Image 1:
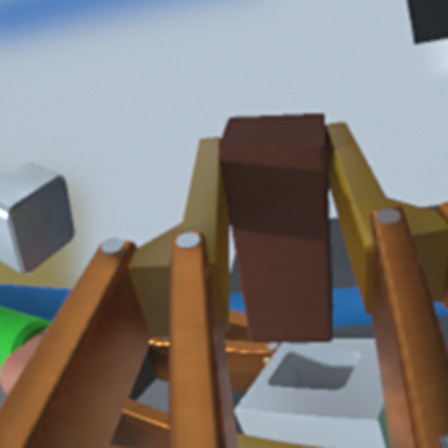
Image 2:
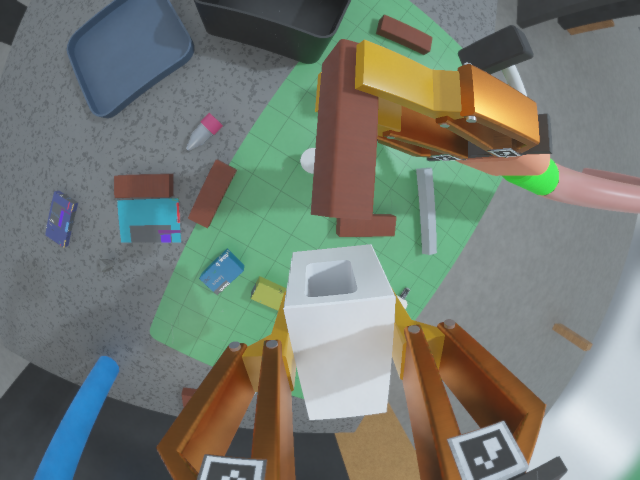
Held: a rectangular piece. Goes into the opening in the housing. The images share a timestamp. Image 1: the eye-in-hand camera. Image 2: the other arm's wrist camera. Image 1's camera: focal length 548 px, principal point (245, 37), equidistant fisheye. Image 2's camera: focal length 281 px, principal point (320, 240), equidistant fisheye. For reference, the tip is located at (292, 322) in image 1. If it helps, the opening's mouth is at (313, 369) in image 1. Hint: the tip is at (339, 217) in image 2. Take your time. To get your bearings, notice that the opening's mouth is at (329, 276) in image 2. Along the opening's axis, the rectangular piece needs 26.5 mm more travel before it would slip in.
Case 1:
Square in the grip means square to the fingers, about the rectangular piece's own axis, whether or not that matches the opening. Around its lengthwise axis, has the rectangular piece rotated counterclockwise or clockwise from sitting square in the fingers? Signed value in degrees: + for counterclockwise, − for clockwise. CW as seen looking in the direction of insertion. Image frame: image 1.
-10

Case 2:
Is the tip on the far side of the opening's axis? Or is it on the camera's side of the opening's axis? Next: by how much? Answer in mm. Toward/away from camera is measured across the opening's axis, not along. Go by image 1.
camera's side, 6.3 mm

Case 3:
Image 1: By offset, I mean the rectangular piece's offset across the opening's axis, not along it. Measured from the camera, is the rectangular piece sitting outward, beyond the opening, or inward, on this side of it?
Inward

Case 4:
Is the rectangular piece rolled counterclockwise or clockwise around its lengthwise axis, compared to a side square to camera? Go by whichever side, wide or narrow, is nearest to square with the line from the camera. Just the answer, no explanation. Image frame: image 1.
clockwise
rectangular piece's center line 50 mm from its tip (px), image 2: (346, 102)
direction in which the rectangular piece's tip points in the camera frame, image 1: [0.11, 0.94, 0.31]
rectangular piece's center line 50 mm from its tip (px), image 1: (280, 204)
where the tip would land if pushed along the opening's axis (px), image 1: (312, 380)

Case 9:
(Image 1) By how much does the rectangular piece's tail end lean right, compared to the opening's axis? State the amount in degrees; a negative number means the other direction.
+8

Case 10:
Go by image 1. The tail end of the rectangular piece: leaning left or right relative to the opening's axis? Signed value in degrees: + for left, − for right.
-8
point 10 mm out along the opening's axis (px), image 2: (327, 256)

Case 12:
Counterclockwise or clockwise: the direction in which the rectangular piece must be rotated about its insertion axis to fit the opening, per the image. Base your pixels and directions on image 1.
clockwise

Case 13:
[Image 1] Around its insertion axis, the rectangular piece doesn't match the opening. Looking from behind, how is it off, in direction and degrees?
Counter-clockwise by 17°
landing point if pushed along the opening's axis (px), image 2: (343, 273)

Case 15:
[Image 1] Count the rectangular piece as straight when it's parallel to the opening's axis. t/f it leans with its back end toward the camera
true

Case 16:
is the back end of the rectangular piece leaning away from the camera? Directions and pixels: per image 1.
no
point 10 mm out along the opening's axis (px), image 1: (307, 348)
